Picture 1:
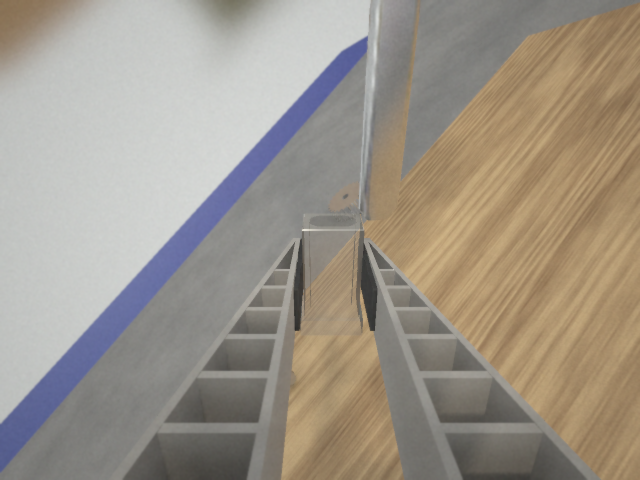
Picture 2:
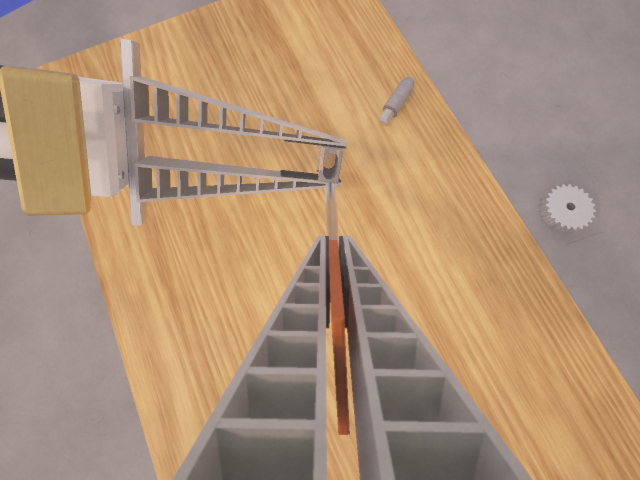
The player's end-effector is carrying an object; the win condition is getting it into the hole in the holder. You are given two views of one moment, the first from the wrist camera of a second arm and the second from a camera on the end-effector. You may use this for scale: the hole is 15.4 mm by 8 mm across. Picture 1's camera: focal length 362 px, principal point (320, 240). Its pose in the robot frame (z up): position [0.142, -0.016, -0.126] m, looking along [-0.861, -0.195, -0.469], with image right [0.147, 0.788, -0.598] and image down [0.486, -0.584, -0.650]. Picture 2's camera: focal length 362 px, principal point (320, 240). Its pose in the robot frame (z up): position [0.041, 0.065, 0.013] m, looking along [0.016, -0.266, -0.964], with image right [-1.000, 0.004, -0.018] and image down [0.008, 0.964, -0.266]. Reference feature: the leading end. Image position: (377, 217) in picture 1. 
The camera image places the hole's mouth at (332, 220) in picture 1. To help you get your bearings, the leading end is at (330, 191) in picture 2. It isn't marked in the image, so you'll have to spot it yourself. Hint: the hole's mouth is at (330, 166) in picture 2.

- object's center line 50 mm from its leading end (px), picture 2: (331, 217)
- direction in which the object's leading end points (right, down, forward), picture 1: [0.00, 0.87, 0.49]
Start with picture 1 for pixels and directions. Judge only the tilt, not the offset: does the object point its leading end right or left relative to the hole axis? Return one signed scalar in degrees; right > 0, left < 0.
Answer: 0.0
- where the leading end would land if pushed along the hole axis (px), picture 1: (376, 218)
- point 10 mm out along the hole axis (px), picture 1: (333, 192)
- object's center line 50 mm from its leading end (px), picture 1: (391, 46)
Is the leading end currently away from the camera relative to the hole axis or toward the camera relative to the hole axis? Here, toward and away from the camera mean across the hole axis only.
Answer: away
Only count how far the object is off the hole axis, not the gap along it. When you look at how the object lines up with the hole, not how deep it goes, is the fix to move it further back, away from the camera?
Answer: No
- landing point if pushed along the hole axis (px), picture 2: (330, 191)
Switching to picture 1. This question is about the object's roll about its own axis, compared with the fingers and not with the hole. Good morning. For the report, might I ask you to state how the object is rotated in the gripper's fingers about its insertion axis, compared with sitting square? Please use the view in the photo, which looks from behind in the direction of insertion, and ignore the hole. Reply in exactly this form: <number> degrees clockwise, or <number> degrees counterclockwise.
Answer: 4.3 degrees counterclockwise
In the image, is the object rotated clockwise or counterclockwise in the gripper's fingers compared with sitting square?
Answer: counterclockwise
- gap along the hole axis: 0.2 mm
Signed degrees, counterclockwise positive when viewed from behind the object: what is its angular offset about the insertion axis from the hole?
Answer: +11.4
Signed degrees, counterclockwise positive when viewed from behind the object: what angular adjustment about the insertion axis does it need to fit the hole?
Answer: -11.4
